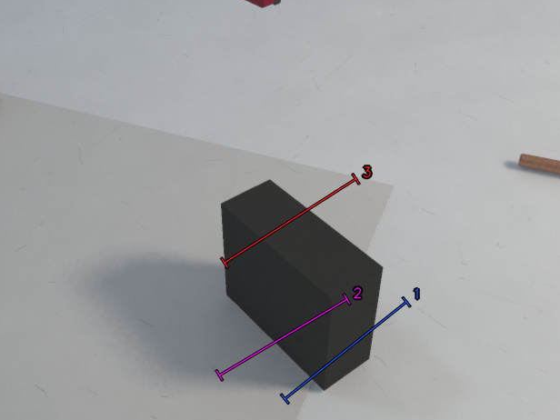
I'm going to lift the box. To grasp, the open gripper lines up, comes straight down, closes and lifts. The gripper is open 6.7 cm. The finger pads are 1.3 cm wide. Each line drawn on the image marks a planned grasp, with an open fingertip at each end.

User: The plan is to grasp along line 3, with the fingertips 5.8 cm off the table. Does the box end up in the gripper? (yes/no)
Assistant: no
